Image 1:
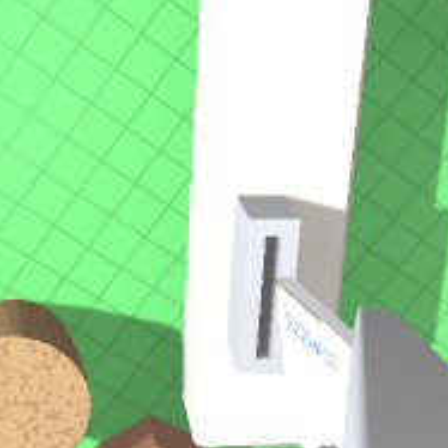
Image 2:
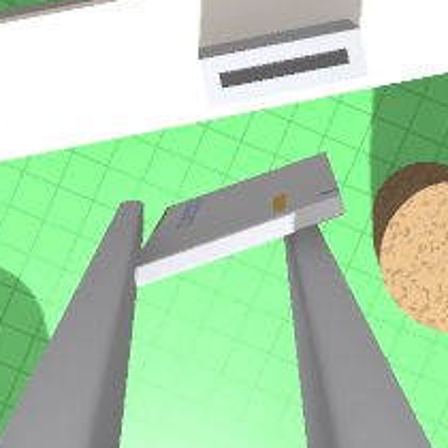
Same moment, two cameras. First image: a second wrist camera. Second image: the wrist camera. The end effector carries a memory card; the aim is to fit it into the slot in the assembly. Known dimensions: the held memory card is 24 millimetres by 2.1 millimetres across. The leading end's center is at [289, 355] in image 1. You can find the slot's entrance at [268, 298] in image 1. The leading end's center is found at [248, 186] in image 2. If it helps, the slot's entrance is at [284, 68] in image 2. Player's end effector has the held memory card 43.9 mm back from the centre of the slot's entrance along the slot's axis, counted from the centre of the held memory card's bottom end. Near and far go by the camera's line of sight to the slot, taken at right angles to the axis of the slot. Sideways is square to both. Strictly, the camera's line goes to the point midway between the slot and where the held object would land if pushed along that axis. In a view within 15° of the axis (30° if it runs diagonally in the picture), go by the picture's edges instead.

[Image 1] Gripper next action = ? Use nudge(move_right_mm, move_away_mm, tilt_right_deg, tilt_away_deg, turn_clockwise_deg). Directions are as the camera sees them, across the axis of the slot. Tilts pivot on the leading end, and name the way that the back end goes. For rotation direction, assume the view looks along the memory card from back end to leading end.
nudge(0.8, 12.8, -9, 0, 9)

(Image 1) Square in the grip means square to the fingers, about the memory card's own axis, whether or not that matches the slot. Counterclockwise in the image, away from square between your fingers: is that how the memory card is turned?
Yes

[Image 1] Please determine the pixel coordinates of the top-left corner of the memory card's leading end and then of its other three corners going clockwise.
[275, 278], [289, 275], [303, 428], [290, 431]

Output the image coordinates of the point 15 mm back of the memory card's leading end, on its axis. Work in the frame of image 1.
[332, 401]

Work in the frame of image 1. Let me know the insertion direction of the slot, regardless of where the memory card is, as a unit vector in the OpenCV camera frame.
[-0.16, -0.37, 0.92]

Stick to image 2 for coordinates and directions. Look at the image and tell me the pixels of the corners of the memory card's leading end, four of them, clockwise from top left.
[167, 206], [325, 150], [330, 165], [172, 220]

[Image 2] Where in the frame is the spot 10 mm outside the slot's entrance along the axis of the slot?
[290, 78]

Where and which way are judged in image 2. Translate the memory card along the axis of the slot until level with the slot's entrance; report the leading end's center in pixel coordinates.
[234, 113]

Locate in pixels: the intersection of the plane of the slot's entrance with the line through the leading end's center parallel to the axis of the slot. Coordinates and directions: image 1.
[237, 243]

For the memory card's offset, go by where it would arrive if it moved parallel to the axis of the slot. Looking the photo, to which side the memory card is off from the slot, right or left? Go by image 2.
Left

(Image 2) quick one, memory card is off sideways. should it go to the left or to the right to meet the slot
to the right
